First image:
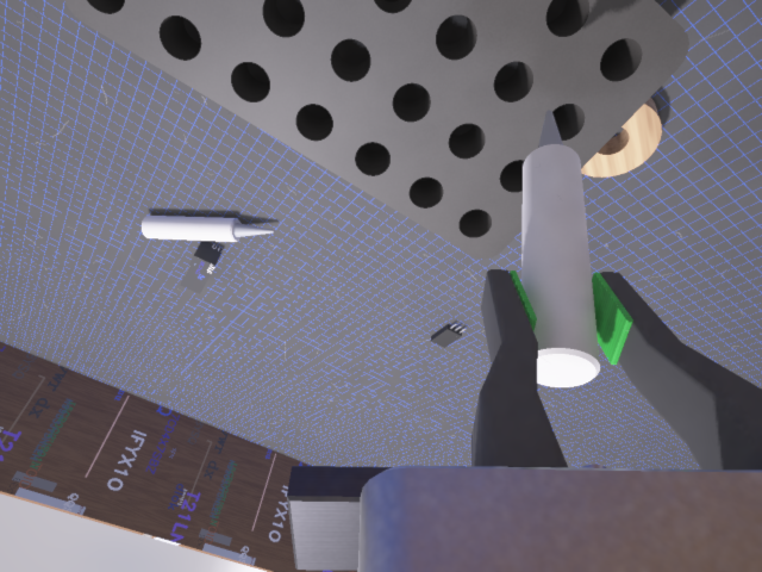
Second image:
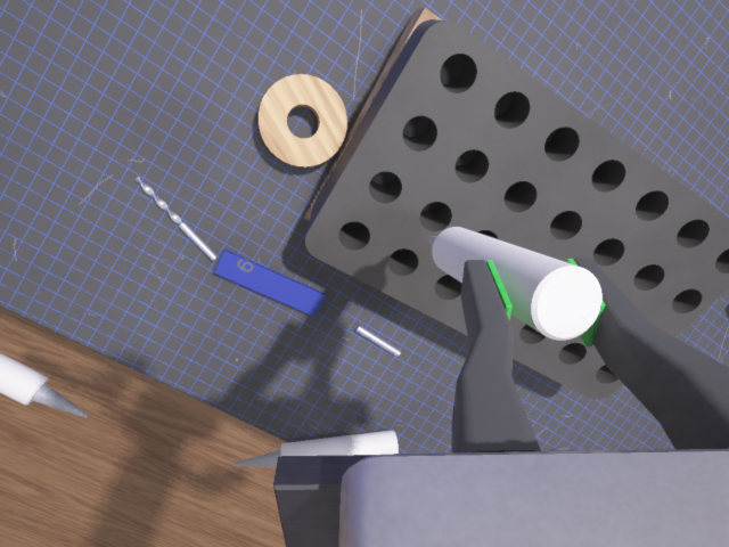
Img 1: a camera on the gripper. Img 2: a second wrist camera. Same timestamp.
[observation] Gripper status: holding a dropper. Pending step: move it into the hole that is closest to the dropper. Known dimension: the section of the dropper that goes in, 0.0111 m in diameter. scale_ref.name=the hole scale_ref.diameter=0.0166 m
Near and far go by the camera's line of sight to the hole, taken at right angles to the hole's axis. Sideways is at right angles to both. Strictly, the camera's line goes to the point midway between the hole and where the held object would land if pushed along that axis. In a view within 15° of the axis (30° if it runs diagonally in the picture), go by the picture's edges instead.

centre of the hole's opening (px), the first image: (513, 82)
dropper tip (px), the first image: (549, 112)
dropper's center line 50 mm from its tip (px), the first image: (552, 205)
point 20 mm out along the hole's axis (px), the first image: (524, 96)
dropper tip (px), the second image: (430, 238)
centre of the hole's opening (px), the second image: (435, 216)
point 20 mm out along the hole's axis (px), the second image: (441, 232)
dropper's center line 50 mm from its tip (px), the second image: (472, 258)
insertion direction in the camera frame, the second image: [-0.01, -0.48, 0.88]
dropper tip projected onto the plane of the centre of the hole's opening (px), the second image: (422, 212)
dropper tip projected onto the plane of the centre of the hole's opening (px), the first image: (529, 88)

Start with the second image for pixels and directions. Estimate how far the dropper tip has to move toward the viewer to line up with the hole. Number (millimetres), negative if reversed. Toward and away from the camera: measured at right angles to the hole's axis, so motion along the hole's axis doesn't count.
-4.7

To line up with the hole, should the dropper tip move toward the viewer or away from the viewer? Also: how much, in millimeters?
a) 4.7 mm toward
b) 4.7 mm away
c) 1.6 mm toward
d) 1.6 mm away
b

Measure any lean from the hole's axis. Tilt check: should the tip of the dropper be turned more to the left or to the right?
right

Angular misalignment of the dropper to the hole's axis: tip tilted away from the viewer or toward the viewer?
away

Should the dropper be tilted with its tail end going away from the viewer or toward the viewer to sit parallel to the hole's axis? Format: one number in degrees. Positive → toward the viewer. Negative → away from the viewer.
-12

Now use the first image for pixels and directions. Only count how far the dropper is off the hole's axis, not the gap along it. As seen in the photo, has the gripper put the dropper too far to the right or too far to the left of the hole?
It has put it too far to the right.

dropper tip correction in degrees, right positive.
-10

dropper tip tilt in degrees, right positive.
10
